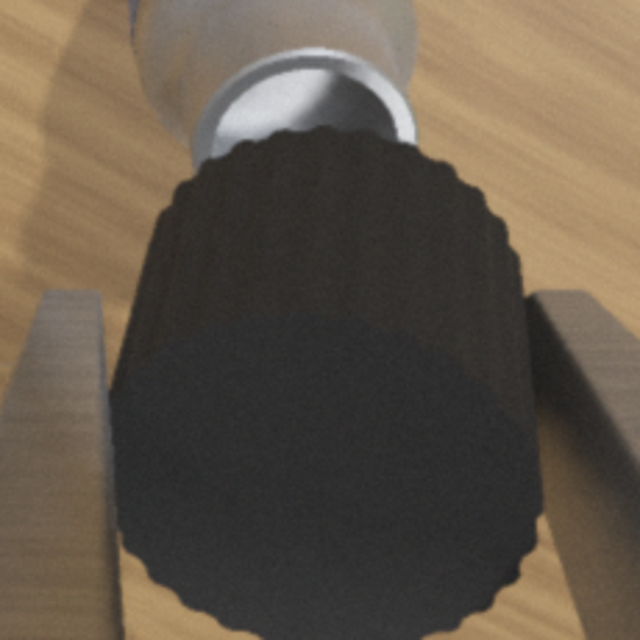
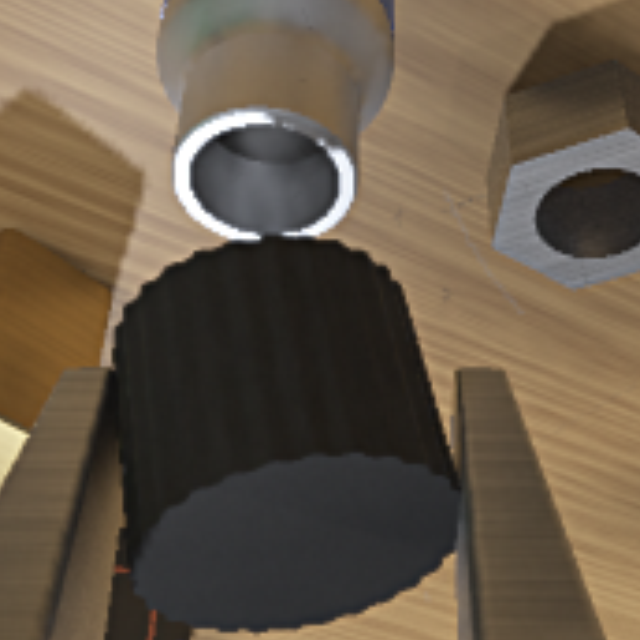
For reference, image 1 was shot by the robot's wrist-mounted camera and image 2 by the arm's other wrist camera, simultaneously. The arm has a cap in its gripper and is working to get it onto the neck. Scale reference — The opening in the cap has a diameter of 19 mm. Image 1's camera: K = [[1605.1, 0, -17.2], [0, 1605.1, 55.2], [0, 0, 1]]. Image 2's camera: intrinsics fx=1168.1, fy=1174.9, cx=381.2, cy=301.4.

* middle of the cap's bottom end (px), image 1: (329, 286)
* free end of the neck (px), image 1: (305, 151)
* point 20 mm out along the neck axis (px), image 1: (349, 306)
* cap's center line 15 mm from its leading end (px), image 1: (316, 431)
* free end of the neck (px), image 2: (264, 182)
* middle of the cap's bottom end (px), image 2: (263, 338)
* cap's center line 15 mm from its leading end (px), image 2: (291, 491)
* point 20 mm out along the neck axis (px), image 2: (248, 351)
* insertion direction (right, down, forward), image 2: [0.00, -0.76, 0.65]
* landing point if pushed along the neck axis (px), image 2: (276, 185)
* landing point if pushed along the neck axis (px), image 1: (291, 147)
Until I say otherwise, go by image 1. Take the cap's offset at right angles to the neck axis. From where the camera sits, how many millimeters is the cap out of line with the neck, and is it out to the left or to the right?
0.9 mm, to the left
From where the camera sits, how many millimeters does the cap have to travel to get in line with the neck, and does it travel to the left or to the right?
0.9 mm, to the right
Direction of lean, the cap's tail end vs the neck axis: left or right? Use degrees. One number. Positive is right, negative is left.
-11.3
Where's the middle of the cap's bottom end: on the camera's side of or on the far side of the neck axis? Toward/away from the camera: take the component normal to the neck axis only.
camera's side
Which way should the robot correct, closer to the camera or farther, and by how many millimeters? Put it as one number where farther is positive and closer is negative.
+0.7 mm
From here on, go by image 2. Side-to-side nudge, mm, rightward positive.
-1.1 mm
